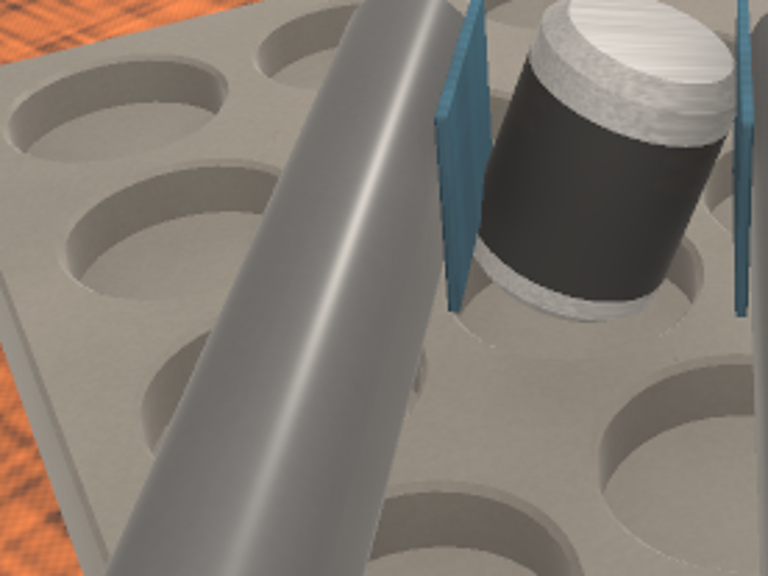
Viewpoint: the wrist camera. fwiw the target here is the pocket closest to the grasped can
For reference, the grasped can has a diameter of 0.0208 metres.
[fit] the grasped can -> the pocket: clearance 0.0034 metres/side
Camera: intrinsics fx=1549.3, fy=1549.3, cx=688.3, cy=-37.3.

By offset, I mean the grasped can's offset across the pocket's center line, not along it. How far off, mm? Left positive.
2 mm
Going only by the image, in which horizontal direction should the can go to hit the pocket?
Rightward
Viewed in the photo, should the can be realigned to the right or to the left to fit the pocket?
Right
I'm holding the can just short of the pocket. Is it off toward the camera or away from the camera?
It's off toward the camera.
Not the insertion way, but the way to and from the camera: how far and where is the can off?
11 mm too close to the camera
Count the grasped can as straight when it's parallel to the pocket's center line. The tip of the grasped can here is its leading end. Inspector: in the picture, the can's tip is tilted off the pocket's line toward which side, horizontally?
Left
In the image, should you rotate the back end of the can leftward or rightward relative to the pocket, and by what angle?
Leftward, 21°
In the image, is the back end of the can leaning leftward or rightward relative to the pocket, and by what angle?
Rightward, 21°
